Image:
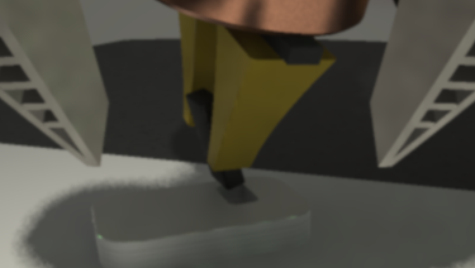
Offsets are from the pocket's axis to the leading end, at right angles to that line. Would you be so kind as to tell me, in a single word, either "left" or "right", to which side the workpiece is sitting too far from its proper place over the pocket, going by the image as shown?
left
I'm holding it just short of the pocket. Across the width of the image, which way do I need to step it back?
To the right.
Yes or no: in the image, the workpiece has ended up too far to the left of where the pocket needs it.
Yes
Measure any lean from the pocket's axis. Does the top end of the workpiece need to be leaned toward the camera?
No
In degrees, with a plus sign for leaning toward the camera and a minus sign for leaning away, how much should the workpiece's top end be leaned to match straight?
-11°
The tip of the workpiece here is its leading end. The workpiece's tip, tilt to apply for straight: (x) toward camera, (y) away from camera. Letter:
x
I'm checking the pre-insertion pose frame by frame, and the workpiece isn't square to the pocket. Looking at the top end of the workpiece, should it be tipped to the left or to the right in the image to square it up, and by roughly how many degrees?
To the right, about 14°
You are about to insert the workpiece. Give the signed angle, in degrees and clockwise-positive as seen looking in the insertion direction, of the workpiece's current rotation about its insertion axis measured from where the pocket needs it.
-6°
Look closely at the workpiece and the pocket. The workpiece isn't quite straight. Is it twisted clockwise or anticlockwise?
anticlockwise
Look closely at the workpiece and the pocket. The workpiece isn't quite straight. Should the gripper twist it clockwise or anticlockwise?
clockwise
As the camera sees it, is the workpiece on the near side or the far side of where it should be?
the far side
